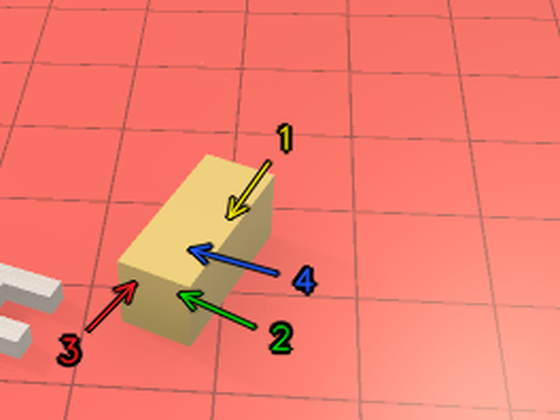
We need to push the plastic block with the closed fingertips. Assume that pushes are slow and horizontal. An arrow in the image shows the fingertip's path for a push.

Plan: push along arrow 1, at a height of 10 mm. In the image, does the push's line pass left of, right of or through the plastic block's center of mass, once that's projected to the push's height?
Through it

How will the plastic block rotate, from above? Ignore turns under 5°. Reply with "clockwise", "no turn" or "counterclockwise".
no turn
